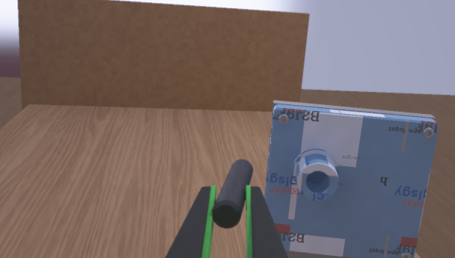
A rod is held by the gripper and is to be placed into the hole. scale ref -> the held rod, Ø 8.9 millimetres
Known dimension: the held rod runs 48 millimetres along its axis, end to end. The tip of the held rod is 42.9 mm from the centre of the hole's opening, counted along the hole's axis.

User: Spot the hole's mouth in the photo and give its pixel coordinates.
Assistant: (317, 182)

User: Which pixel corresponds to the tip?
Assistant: (242, 169)

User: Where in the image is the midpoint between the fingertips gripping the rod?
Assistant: (231, 192)

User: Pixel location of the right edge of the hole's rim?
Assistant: (329, 182)

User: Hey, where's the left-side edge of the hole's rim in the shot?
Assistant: (306, 183)

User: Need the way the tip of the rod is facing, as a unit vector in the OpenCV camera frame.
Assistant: [0.10, -0.12, 0.99]

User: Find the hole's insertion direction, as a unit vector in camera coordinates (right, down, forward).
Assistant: [0.07, -0.23, 0.97]

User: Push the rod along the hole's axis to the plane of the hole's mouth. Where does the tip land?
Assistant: (248, 134)

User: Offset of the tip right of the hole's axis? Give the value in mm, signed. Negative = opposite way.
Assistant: -33

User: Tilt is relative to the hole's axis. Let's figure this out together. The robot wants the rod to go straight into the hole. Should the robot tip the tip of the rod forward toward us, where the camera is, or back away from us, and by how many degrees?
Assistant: Forward toward us, 7 degrees.

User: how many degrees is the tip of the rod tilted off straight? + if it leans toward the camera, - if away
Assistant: -7°

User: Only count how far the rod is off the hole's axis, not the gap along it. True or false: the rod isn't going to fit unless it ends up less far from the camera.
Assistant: False

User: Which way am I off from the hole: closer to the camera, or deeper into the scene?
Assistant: Closer to the camera.
